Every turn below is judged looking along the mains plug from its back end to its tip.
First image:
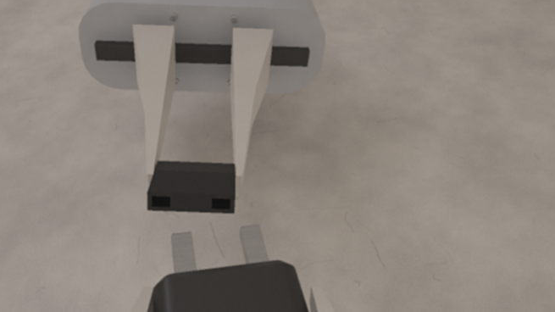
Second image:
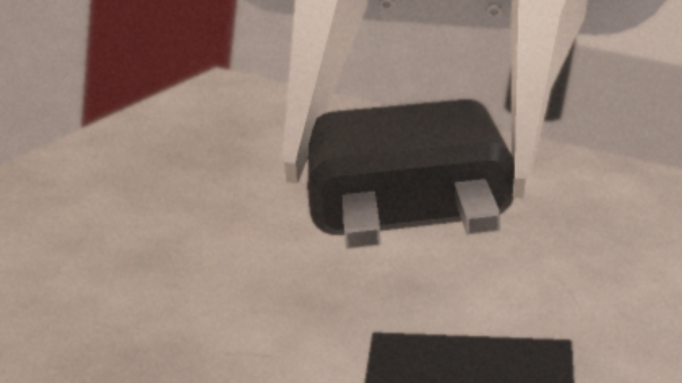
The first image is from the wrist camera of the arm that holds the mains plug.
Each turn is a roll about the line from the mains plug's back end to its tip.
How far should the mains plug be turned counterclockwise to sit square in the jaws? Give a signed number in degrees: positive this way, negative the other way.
+6
